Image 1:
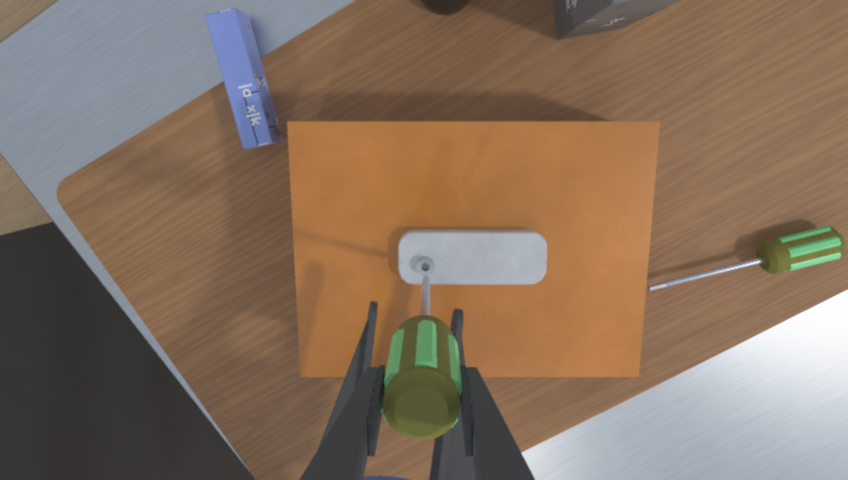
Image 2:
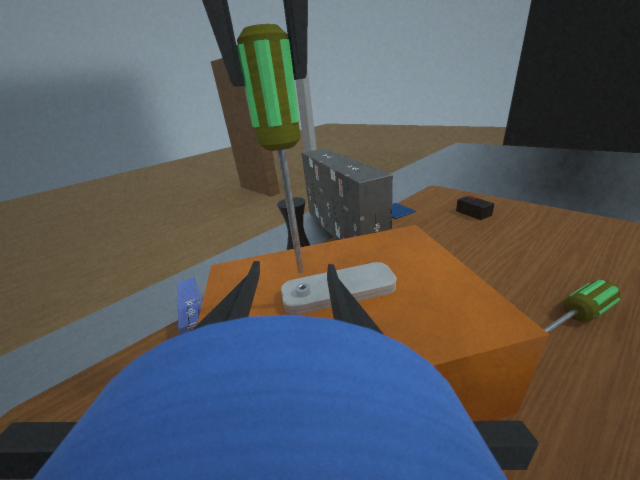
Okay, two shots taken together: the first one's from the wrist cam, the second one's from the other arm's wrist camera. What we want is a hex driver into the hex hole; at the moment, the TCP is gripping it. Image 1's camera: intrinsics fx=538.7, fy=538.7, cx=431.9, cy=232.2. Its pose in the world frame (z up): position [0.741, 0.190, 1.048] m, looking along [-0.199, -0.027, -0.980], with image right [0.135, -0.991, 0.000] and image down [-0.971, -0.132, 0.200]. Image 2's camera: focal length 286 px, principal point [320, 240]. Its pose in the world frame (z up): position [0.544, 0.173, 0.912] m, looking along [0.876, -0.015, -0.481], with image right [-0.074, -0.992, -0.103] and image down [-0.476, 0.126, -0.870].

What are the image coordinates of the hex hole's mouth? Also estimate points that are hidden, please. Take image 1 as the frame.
[425, 267]
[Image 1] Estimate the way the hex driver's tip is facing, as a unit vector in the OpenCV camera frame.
[0.00, -0.20, 0.98]
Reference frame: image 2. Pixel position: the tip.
[301, 272]
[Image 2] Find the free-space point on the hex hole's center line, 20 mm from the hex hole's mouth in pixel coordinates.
[297, 258]
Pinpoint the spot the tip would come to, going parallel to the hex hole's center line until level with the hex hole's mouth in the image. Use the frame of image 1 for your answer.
[426, 271]
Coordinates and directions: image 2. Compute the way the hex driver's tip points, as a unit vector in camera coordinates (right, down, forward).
[0.10, 0.87, 0.48]
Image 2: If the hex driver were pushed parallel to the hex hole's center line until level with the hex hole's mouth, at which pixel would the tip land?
[303, 288]
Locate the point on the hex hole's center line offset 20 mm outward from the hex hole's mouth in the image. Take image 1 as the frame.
[424, 280]
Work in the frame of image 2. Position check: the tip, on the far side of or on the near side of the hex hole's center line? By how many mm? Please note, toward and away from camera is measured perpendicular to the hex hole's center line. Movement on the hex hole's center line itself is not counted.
1.9 mm to the near side
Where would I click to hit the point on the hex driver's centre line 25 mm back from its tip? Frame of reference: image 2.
[294, 231]
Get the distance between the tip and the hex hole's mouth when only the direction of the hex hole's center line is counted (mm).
11.9
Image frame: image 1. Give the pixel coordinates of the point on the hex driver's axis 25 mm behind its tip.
[425, 297]
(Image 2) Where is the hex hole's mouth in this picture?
[302, 287]
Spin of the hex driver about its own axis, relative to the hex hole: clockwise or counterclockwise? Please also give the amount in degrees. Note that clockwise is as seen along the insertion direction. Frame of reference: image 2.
Unclear from this view: somewhere between 35 degrees clockwise and 4 degrees clockwise. A closer look or another angle would help.
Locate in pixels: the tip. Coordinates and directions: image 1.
[426, 279]
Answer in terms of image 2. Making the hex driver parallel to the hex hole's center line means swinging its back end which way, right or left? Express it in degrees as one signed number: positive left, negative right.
0
